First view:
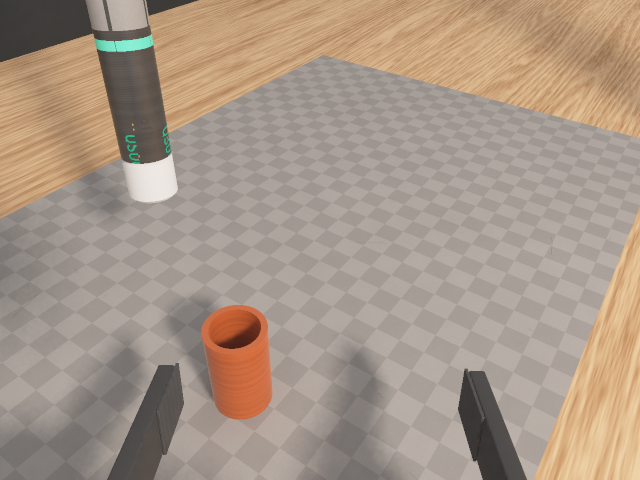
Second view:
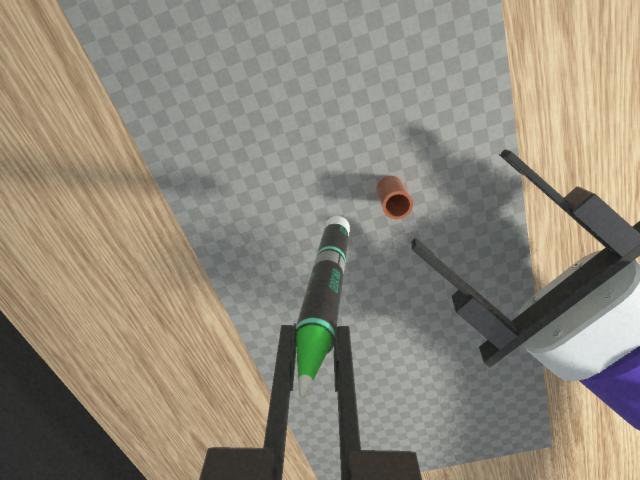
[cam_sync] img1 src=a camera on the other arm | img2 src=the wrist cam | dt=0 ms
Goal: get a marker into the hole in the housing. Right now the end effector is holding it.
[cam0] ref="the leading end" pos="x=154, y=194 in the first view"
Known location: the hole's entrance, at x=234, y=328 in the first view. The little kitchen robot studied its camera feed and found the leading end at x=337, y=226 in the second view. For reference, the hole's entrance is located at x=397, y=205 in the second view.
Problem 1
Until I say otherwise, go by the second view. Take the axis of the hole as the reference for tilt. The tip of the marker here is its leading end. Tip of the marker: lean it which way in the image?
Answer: Left

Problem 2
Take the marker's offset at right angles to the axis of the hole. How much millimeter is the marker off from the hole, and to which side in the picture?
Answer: 37.0 mm to the left

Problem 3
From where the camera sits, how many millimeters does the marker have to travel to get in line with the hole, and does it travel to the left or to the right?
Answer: 37.0 mm, to the right

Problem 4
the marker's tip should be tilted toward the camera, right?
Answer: yes

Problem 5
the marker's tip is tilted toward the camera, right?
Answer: no
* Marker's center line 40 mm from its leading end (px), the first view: x=126, y=52
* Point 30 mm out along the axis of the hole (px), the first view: x=224, y=246
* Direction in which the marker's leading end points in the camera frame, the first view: [0.01, 0.84, 0.54]
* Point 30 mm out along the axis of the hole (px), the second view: x=407, y=225
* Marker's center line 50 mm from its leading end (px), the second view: x=328, y=268
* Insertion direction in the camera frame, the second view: [0.01, -0.45, 0.89]
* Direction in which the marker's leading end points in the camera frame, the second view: [0.12, -0.39, 0.91]
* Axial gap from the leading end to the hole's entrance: 26.0 mm
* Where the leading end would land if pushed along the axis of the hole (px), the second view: x=336, y=209
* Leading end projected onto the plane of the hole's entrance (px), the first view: x=169, y=261
